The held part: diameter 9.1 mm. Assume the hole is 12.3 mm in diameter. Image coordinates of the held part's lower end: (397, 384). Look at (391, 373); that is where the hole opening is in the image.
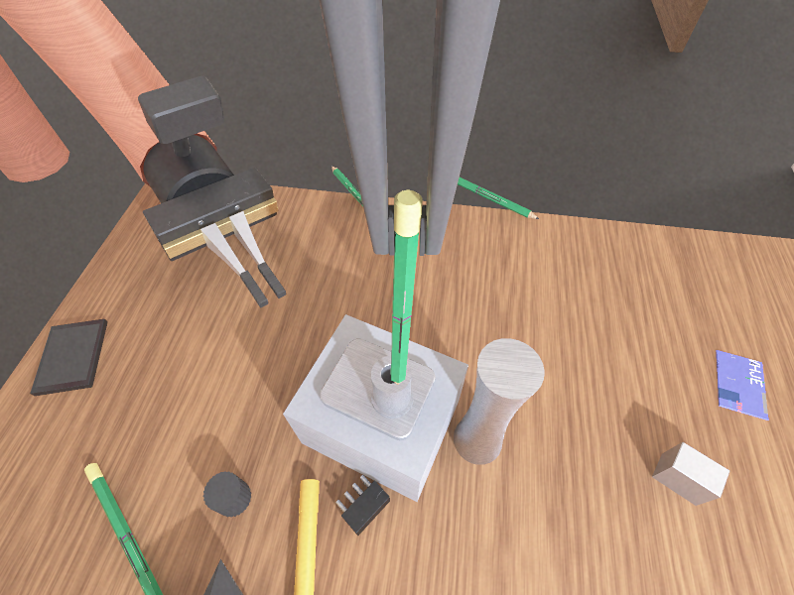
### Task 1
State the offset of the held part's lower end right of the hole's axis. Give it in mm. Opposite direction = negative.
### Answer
3.5
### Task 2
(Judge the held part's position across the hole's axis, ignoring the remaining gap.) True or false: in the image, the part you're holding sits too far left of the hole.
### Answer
False
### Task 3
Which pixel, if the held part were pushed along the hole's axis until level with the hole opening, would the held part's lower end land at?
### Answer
(397, 388)
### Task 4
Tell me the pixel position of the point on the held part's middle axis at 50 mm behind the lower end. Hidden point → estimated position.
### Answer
(399, 342)
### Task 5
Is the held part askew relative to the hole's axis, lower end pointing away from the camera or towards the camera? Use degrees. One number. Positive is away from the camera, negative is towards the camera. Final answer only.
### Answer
-0.6
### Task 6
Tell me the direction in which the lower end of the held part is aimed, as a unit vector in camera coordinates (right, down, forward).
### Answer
[-0.02, 0.58, 0.81]
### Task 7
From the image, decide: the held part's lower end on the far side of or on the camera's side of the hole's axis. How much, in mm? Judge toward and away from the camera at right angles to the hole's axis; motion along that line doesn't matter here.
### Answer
Camera's side, 9.8 mm
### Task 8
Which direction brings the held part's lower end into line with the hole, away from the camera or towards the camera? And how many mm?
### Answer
Away, 9.8 mm
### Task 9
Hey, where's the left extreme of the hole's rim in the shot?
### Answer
(381, 374)
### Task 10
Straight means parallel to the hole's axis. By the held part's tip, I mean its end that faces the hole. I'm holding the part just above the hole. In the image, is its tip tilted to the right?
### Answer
No
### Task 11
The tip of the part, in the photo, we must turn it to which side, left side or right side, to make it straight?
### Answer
right
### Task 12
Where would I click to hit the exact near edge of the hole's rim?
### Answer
(391, 383)
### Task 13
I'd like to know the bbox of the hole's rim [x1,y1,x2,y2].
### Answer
[381, 364, 401, 383]
